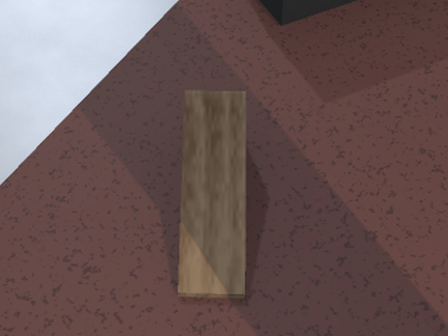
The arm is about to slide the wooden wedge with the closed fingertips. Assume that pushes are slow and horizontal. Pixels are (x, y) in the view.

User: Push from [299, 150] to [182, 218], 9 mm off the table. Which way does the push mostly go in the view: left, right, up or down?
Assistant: left

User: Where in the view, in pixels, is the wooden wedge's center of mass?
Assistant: [213, 174]

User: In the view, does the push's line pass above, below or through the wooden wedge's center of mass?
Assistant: Below it

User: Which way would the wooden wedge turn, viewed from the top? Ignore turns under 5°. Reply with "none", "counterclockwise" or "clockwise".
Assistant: clockwise
